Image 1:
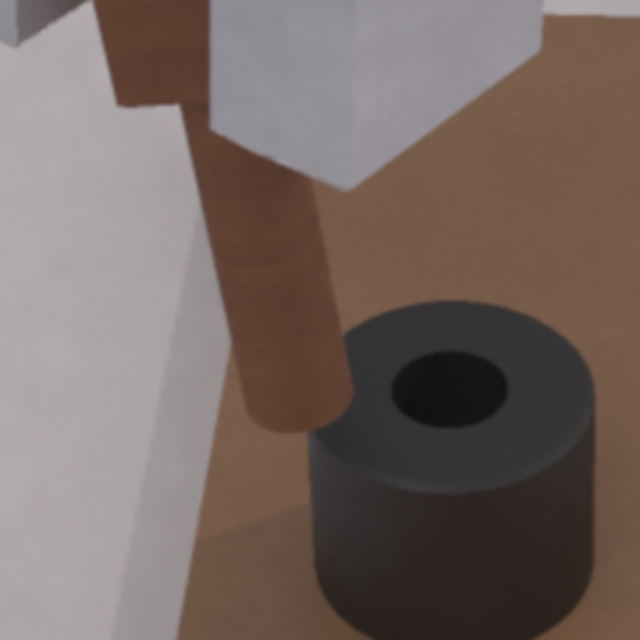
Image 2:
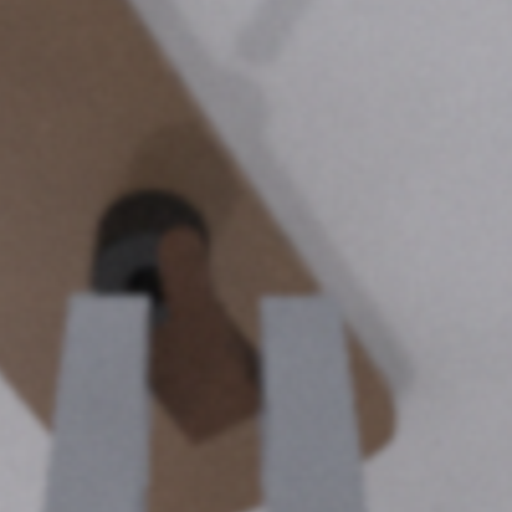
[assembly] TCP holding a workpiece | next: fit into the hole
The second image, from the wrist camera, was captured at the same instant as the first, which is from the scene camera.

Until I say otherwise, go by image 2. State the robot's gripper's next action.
Swing the workpiece's rear end 6° left and 3° away from the camera, pivoting on its tip. Shift the workpiece 4.1 mm left and 8.3 mm away from the camera. Then guide it straight in.
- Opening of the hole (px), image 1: [449, 389]
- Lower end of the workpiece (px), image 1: [299, 397]
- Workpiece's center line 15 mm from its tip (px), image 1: [255, 187]
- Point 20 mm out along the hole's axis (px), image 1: [442, 113]
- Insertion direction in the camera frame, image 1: [0.07, 0.76, 0.65]
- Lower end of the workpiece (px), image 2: [181, 248]
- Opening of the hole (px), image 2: [148, 286]
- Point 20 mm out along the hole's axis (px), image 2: [143, 370]
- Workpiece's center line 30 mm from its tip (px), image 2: [205, 370]
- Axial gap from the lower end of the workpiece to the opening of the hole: 3.0 mm
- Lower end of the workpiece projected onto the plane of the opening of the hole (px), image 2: [181, 237]
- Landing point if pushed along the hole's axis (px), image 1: [301, 436]
